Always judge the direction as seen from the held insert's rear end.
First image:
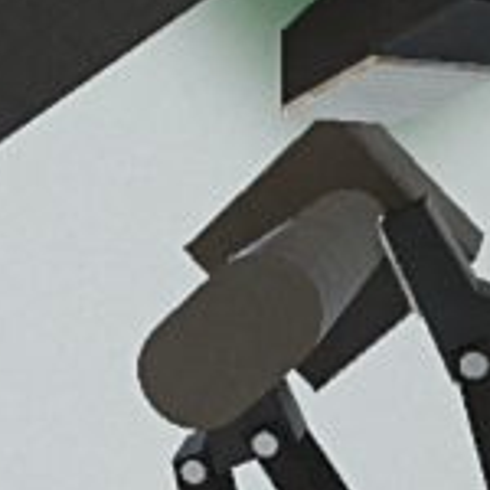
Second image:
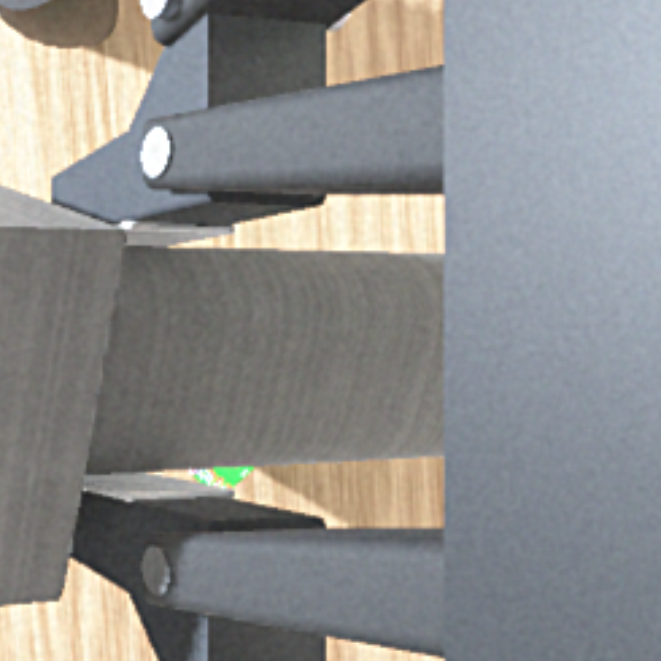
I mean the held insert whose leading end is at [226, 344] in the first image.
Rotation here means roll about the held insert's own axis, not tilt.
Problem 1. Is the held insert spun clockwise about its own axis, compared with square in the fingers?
yes
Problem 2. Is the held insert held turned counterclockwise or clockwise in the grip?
clockwise
